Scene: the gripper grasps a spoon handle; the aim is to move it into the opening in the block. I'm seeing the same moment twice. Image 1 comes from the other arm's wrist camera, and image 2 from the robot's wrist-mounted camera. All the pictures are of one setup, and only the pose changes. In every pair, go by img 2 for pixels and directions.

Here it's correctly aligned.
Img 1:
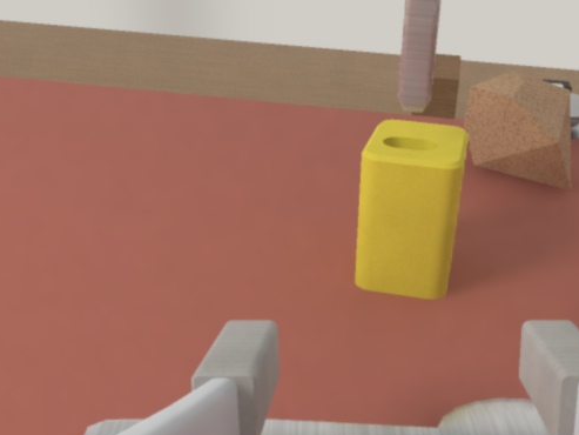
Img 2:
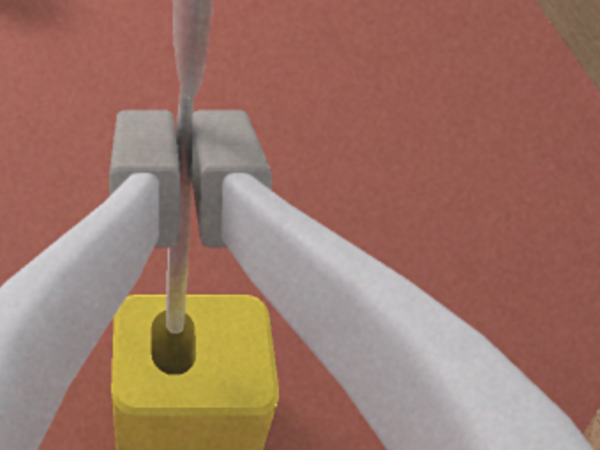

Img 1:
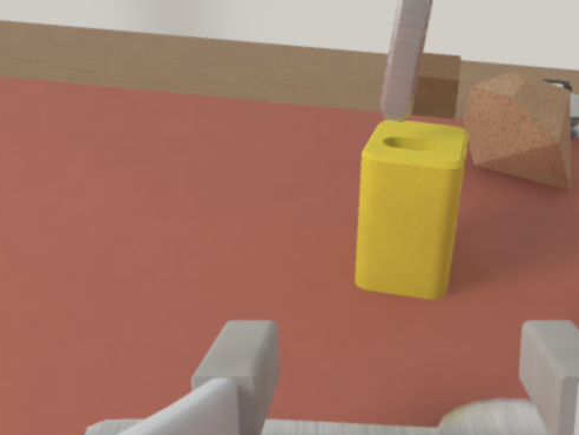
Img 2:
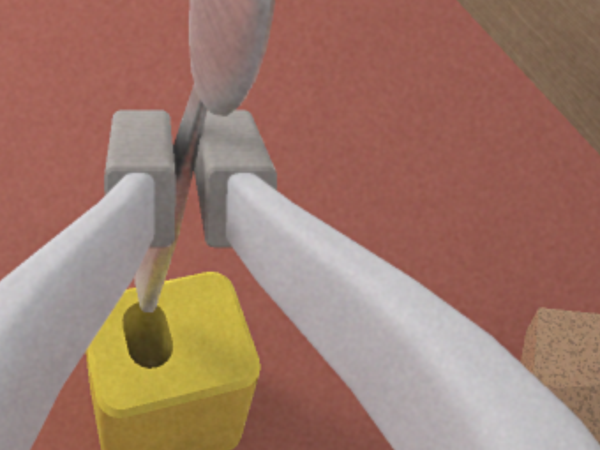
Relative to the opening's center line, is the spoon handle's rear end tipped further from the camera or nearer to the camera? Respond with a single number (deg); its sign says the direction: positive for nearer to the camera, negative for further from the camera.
4

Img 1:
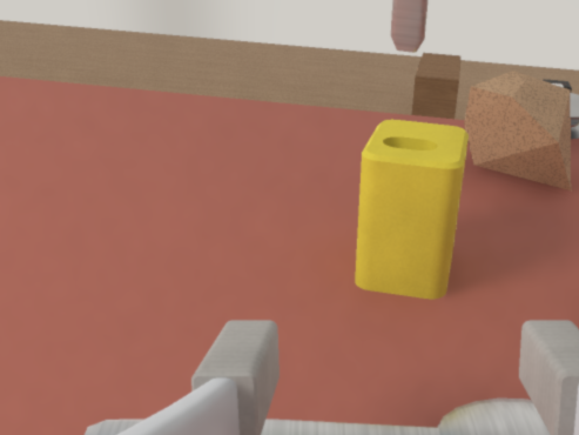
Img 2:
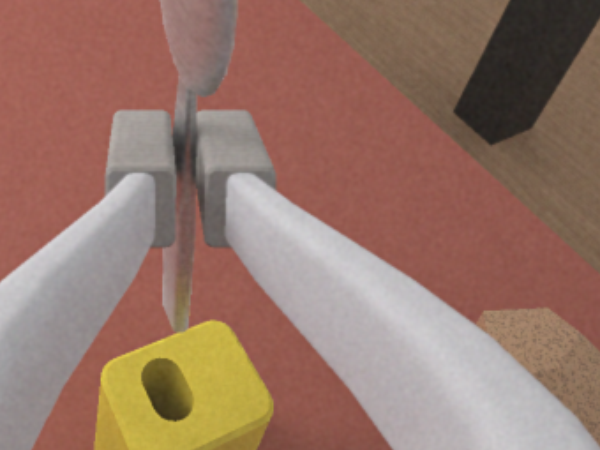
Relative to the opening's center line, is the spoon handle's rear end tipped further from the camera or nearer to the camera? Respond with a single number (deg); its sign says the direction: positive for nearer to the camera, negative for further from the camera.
4
